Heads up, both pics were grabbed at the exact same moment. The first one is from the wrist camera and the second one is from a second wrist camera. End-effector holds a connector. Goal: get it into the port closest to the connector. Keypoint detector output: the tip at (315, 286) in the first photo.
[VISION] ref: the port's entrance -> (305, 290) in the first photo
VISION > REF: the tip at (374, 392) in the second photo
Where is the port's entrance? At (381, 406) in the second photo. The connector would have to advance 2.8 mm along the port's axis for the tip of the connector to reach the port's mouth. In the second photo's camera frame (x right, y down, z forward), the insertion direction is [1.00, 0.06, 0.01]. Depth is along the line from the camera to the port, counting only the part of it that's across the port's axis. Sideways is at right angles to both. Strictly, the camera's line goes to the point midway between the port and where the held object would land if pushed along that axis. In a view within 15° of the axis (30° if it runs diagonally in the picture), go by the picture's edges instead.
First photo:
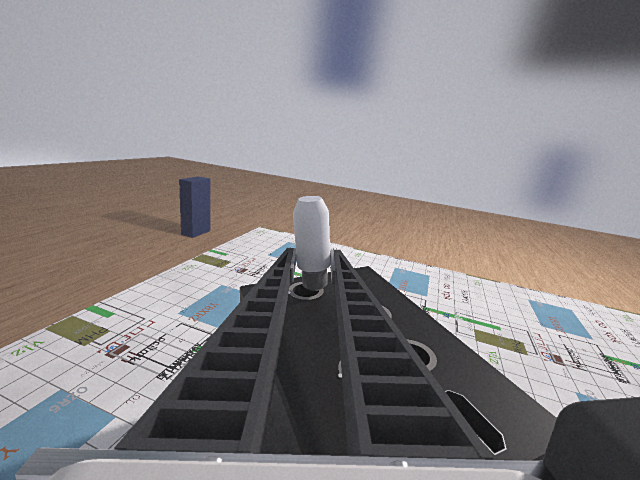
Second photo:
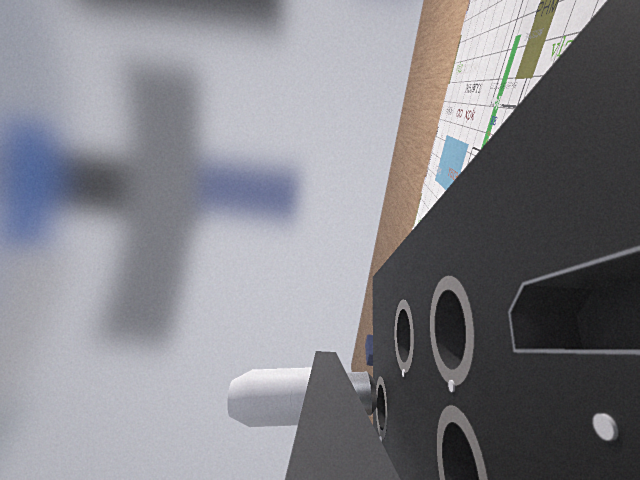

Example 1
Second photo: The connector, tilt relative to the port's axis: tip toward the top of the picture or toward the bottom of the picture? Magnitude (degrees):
Up, 5°
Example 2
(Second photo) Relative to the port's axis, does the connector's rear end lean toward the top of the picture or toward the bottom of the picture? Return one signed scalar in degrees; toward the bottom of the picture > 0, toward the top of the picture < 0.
5
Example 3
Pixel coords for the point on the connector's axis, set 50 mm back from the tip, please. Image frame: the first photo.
(310, 201)
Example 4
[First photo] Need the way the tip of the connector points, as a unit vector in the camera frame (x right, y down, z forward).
[0.05, 0.93, 0.37]
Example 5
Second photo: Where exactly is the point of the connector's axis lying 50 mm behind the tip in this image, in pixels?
(236, 398)
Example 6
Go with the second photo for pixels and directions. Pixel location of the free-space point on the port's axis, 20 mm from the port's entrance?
(326, 403)
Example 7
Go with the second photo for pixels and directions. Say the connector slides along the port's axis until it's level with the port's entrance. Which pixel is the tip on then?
(382, 393)
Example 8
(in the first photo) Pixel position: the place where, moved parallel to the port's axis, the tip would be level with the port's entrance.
(315, 290)
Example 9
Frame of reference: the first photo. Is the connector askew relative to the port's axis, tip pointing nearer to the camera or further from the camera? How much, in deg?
0°
